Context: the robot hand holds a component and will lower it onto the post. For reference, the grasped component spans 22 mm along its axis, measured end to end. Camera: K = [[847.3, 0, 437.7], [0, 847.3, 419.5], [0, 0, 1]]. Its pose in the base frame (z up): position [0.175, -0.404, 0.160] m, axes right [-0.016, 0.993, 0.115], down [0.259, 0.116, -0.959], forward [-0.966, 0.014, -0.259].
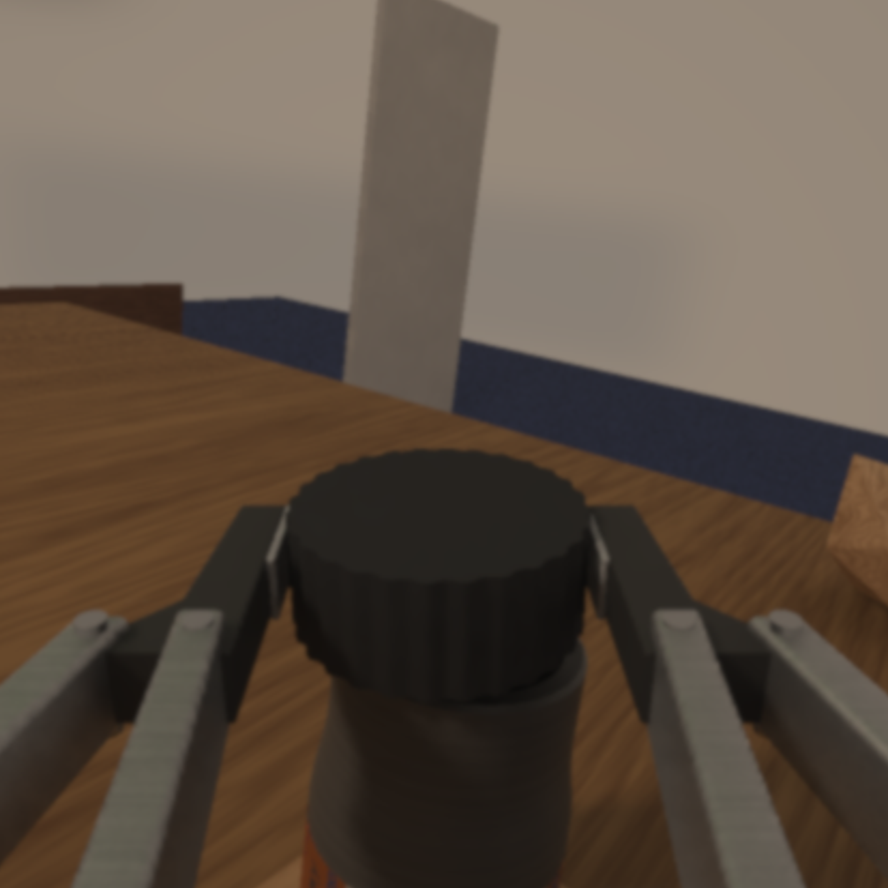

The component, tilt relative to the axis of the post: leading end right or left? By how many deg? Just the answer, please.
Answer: right, 6°

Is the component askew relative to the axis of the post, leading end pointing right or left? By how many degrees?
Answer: right, 6°

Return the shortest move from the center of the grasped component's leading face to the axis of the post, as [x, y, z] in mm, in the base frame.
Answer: [-1.6, 5.3, 0.0]

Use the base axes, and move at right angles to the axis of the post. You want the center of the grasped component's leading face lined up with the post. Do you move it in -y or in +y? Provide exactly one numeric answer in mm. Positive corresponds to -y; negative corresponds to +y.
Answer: -5.3

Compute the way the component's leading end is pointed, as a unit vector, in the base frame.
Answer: [-0.09, 0.11, -0.99]

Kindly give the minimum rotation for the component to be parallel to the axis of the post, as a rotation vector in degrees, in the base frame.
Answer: [-7, -5, 0]

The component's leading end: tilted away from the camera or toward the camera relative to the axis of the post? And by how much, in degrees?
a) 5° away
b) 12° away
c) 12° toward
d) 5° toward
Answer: a

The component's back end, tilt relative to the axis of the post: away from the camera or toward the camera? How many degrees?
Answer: toward, 5°

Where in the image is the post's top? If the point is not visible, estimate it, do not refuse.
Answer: [462, 633]

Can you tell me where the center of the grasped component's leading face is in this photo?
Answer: [438, 608]

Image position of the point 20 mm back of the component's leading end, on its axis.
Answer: [438, 513]

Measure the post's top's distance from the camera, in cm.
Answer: 17.0 cm

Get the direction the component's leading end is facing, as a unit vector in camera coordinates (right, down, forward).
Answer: [0.00, 0.94, 0.34]

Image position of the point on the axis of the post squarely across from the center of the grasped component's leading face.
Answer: [465, 607]

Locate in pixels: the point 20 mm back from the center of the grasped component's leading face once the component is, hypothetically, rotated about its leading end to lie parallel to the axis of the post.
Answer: [451, 510]

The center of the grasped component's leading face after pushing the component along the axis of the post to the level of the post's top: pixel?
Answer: [435, 634]
